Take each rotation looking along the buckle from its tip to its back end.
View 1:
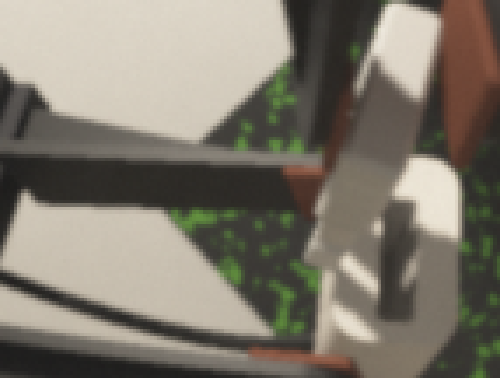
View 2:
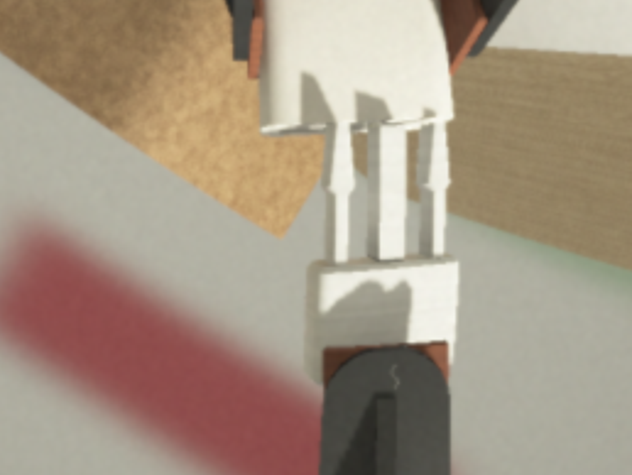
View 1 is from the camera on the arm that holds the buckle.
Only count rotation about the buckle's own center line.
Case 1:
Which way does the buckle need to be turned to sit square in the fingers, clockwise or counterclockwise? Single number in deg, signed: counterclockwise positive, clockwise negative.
-21
